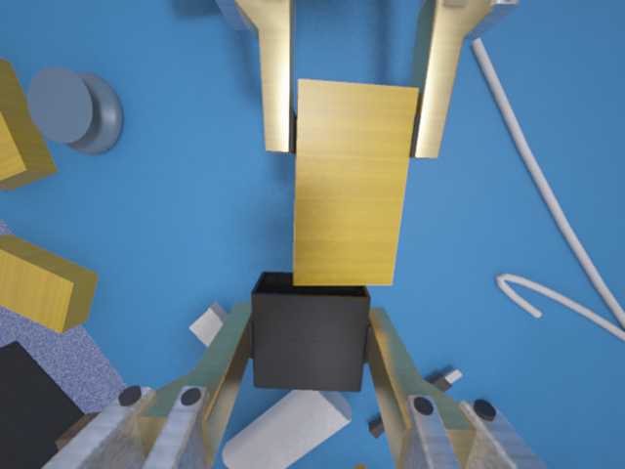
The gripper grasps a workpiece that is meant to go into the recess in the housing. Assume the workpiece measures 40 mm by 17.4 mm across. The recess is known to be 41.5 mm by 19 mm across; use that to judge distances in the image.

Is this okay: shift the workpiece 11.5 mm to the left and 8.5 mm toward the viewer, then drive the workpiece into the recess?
Not yet. Twist the workpiece 5.7° clockwise, as seen from its back end. Then make that move, and guide it straight in.

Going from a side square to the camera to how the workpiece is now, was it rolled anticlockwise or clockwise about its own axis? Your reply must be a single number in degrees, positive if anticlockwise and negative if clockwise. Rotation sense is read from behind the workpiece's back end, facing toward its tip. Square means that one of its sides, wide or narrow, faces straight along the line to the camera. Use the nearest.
12.8

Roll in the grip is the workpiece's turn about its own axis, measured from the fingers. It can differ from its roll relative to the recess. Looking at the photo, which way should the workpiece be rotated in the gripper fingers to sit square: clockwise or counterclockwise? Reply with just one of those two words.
clockwise

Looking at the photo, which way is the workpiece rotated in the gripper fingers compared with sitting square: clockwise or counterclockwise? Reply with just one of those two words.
counterclockwise
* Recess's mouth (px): [311, 283]
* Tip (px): [339, 276]
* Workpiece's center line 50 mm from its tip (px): [348, 155]
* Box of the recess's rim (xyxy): [254, 272, 367, 297]
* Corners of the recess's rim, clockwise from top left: [264, 272], [358, 275], [367, 297], [254, 292]
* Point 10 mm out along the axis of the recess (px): [312, 260]
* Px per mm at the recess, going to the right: 2.5
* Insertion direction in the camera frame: [-0.04, 0.97, 0.25]
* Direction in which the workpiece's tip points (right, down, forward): [-0.04, 0.97, 0.26]
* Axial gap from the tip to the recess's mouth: 0.3 mm
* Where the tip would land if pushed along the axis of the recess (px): [339, 276]
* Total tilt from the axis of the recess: 0.5°
